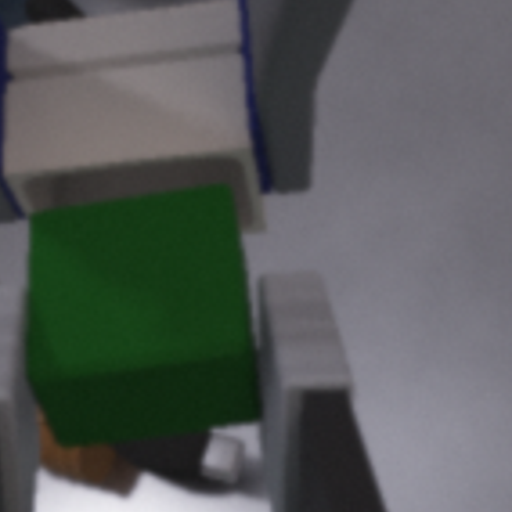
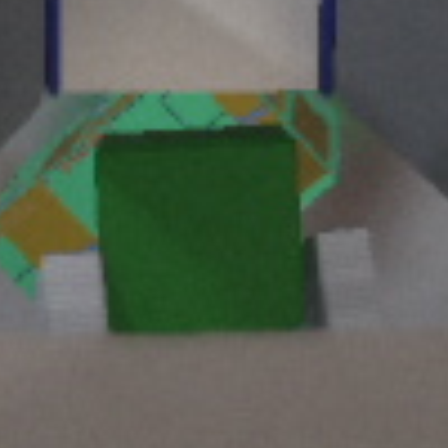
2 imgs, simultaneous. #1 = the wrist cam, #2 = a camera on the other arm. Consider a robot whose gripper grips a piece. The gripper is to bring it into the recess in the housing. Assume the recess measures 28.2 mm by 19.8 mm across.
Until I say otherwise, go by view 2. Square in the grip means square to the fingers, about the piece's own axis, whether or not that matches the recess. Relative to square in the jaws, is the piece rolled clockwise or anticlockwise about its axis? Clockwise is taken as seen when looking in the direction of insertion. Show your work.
Across its leading end, its midline runs from (103, 138) to (283, 128)
Square in the fingers, that would run from (103, 140) to (280, 127)
So it's rolled about 9° anticlockwise
=> anticlockwise
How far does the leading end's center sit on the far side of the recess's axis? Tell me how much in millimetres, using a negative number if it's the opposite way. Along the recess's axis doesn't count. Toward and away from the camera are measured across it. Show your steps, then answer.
View 2: leading end at (193, 134), recess at (186, 66)
View 1: leading end at (140, 234), recess at (141, 204)
Let g be the gap along the axis, d the offset away from view 2's camera, and s the offset to the right in view 2
s ≈ 0.9 mm
In view 2 it looks 8.6 mm out along the axis: 0.96 g - 0.27 d = 8.6
In view 1 it looks 3.7 mm out along the axis: 0.87 g + 0.48 d - 0.09 s = 3.7
Solving: g = 7.4 mm, d = -5.5 mm
=> -5.5
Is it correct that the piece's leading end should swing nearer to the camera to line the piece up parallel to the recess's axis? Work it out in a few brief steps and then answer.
Leading end at (193, 134)
20 mm back along its center line: (201, 288)
If it were straight, that would be at (192, 277)
The difference has a component of 13.5 px nearer to the camera
At about 3.23 px/mm, that's 13.5 / 3.23 = 4.2 mm
Its tail end leans asin(4.2 / 20) = 12° that way, so its leading end points further from the camera
=> yes
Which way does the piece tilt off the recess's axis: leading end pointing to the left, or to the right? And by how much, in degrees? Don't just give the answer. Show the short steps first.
Leading end at (193, 134)
20 mm back along its center line: (201, 288)
If it were straight, that would be at (192, 277)
The difference has a component of 9.2 px to the right
At about 7.8 px/mm, that's 9.2 / 7.8 = 1.2 mm
Its tail end leans asin(1.2 / 20) = 3° that way, so its leading end points to the left
=> left, 3 degrees
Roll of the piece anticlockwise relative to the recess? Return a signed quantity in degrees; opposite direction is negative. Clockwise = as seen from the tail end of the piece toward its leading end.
0
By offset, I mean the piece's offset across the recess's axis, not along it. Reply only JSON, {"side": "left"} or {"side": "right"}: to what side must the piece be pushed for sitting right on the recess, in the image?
{"side": "left"}
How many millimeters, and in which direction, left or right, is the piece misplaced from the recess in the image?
0.9 mm, right
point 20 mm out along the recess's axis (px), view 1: (145, 347)
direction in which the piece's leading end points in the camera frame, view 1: [-0.04, -0.75, 0.66]
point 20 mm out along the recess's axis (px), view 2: (186, 210)
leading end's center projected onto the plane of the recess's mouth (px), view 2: (193, 78)
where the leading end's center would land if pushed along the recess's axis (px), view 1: (139, 183)
